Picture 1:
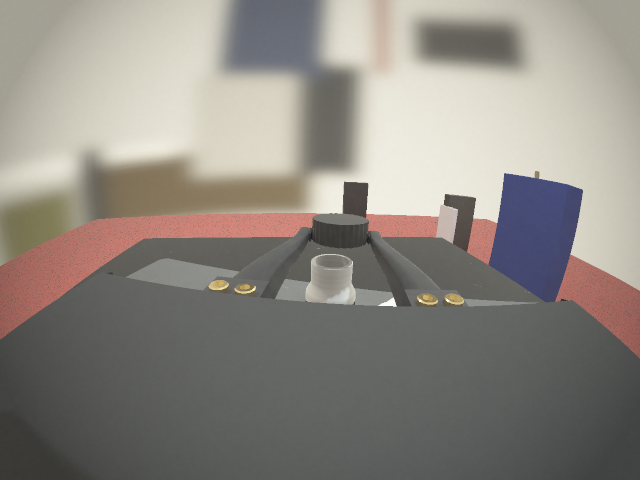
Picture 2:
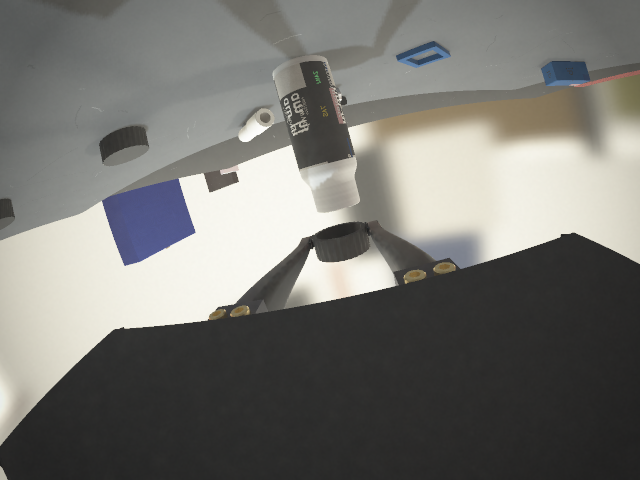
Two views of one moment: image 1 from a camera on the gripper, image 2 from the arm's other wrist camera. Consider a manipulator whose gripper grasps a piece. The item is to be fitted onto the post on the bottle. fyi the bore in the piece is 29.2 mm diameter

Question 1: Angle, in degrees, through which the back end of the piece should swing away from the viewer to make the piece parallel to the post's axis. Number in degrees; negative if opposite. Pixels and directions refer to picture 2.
-1
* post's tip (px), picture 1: [332, 260]
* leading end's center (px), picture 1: [339, 239]
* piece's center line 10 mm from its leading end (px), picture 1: [340, 224]
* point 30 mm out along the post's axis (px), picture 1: [334, 215]
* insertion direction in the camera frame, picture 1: [-0.04, 0.95, 0.31]
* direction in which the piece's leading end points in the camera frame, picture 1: [-0.05, 0.95, 0.30]
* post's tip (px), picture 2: [338, 206]
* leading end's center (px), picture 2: [338, 230]
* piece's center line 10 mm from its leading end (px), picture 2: [342, 245]
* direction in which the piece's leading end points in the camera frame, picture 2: [-0.25, -0.92, -0.29]
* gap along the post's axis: 15 mm
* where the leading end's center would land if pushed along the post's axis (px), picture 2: [332, 208]
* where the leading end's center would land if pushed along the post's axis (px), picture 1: [338, 261]
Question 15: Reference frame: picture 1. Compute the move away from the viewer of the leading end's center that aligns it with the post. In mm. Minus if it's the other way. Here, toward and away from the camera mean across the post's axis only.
0
